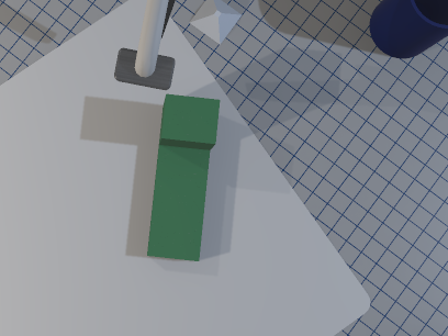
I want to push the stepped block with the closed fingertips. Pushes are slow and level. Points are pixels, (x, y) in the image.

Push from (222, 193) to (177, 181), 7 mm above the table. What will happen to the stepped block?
It slides, and turns clockwise by about 25° (seen from above).
